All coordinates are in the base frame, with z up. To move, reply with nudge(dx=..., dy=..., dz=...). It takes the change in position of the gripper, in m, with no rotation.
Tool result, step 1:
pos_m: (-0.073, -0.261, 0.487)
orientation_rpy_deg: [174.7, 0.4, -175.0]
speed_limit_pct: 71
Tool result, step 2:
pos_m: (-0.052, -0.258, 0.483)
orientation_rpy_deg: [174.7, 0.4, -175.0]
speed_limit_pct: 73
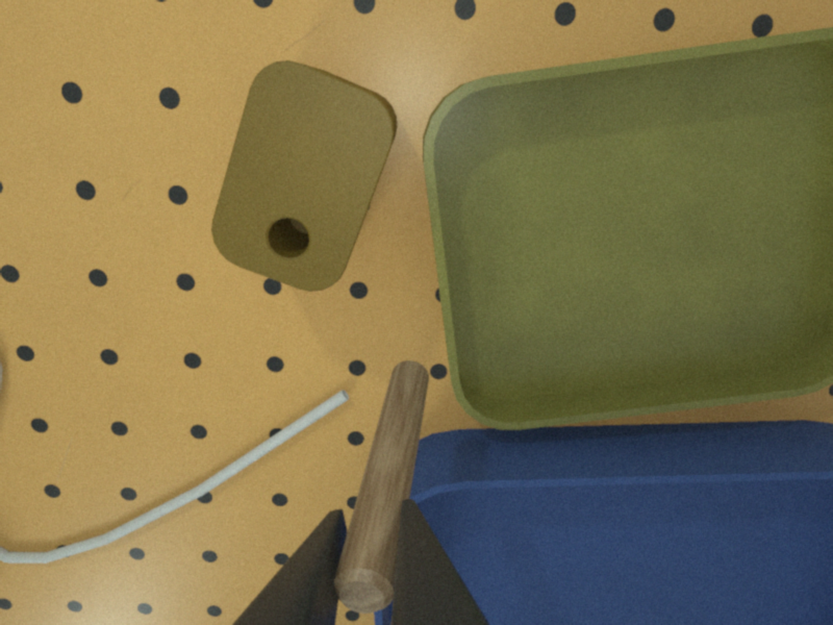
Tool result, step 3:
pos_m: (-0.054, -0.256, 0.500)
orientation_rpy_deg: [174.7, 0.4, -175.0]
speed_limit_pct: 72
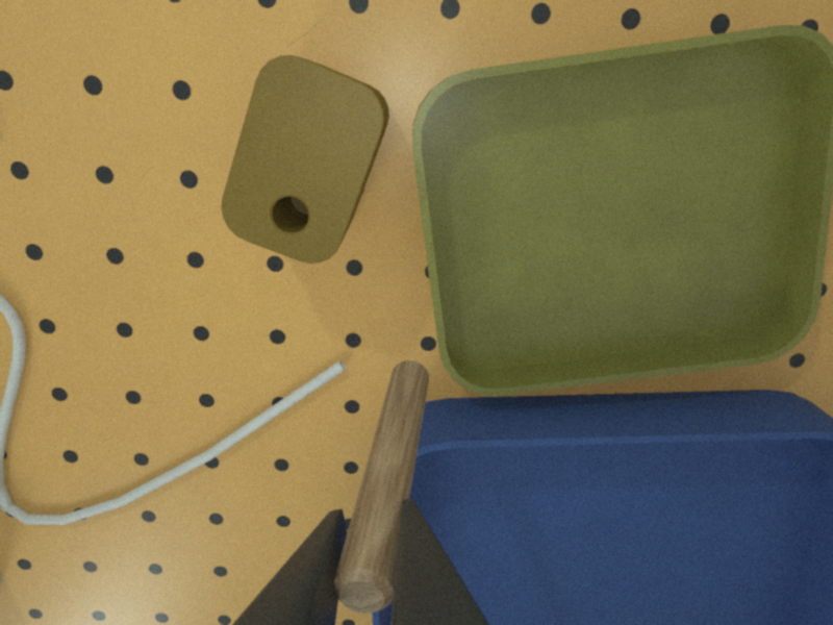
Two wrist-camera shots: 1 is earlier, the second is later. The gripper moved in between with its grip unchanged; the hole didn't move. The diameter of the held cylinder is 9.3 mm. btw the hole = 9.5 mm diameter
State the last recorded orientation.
[174.7, 0.4, -175.0]

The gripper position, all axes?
(-0.054, -0.256, 0.500)
